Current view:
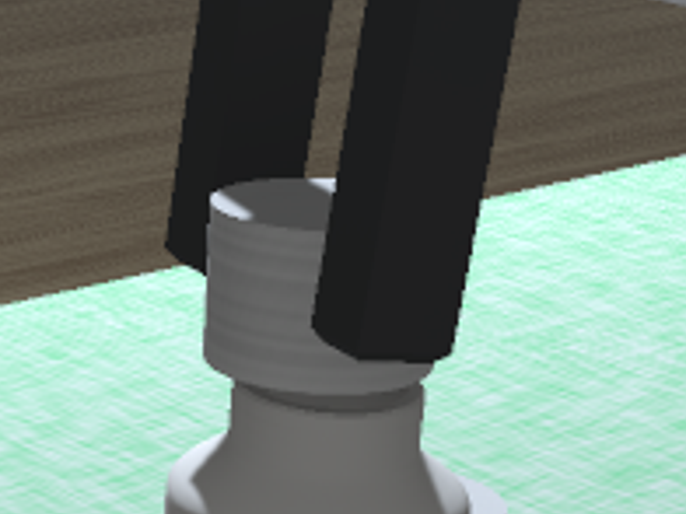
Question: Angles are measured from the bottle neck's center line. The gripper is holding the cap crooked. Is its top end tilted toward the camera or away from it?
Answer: away
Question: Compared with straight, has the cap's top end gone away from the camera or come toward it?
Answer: Away
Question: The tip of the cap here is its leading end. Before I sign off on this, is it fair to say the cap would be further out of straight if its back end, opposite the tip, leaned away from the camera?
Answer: Yes
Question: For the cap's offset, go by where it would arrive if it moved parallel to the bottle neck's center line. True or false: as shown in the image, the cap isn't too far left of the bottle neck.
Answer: False
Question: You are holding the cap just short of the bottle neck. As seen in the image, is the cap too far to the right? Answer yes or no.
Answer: No
